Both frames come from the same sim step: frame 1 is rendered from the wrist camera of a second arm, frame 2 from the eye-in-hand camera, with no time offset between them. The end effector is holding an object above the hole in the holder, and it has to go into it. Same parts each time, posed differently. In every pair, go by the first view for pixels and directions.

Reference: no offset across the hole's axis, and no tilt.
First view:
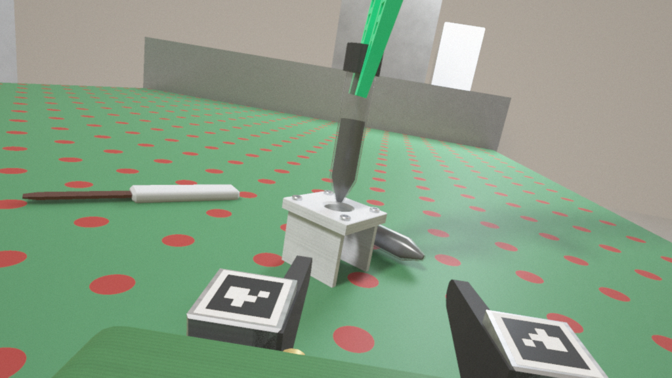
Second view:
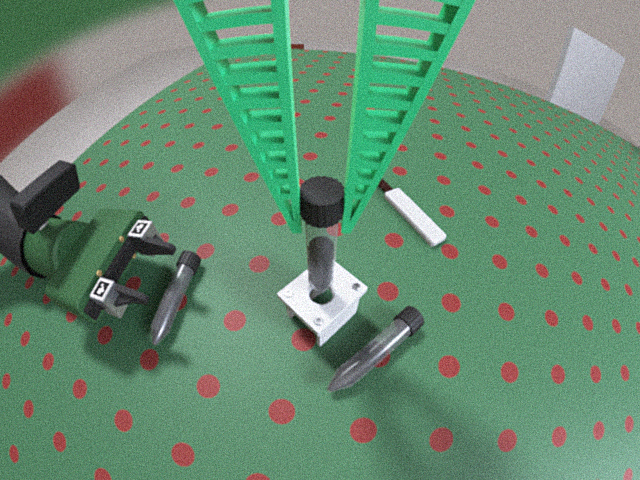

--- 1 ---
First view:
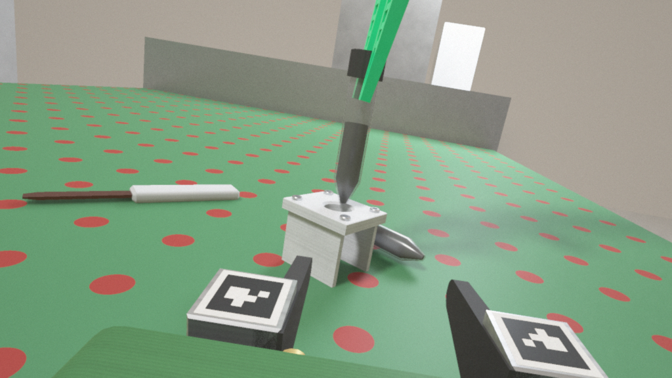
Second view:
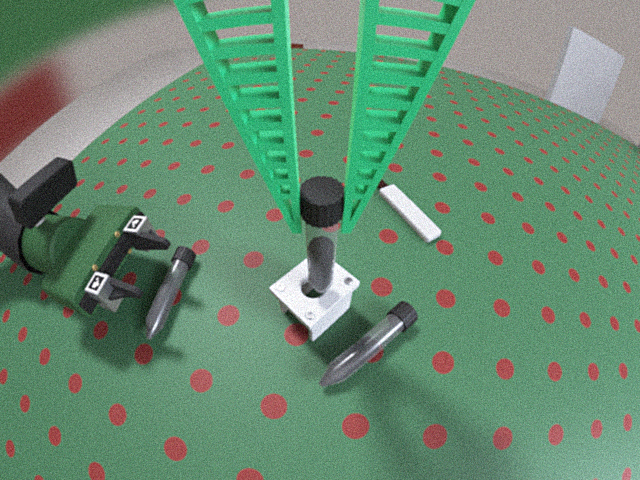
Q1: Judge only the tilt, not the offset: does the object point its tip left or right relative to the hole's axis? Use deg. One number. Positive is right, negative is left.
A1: 0
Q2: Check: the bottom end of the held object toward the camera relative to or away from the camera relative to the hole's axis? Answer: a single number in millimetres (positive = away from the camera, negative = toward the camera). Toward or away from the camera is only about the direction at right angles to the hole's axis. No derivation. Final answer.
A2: +5.8
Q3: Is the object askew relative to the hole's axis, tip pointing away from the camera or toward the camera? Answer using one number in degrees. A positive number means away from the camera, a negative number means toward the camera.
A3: 0
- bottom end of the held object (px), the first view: (342, 203)
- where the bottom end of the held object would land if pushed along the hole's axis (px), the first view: (342, 204)
